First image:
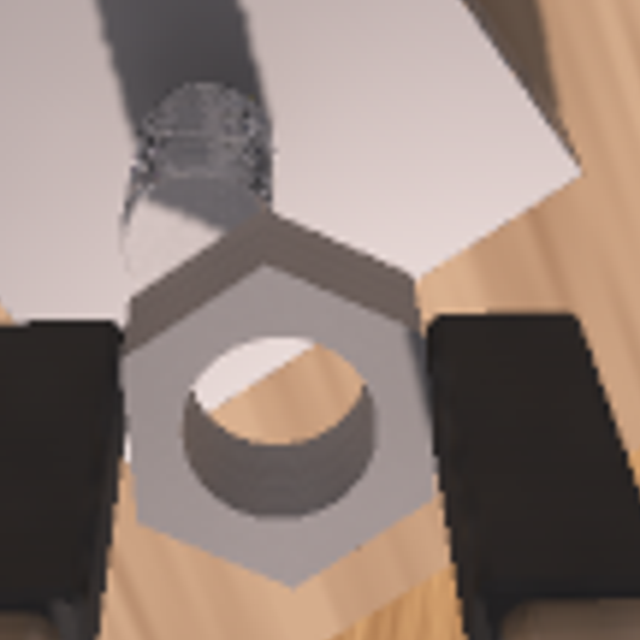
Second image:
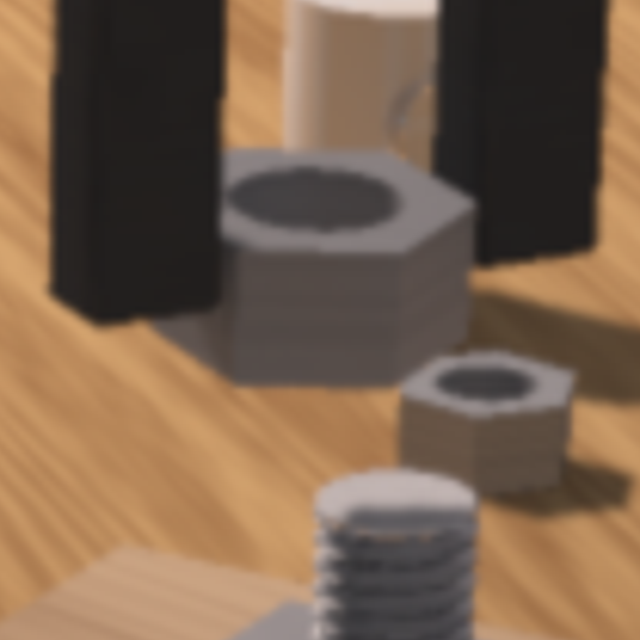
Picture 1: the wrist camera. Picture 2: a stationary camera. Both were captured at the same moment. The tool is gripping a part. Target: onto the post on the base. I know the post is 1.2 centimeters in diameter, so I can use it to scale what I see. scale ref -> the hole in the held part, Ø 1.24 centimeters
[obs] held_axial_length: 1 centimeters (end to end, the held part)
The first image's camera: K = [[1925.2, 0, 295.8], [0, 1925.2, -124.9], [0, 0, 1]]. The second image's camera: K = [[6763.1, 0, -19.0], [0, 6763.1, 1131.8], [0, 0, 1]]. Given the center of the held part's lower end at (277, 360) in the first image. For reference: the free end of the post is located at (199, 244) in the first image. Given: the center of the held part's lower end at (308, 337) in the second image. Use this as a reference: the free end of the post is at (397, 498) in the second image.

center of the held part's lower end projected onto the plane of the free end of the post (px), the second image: (303, 494)
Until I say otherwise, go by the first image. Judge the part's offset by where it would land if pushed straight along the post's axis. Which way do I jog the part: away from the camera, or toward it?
toward
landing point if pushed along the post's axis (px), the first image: (276, 285)
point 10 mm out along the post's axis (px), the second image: (402, 363)
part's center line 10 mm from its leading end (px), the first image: (279, 428)
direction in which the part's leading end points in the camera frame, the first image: [-0.02, -0.18, 0.98]
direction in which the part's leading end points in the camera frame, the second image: [-0.02, 0.88, 0.48]
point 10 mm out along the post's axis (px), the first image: (194, 304)
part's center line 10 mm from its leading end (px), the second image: (315, 202)
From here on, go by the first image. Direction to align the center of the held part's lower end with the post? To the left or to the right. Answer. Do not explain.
left
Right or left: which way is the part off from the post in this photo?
It's off to the right.
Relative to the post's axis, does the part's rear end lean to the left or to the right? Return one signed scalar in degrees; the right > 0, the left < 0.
0.3
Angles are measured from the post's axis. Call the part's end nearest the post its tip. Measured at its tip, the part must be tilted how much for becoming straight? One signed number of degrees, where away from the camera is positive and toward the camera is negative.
-2.8°
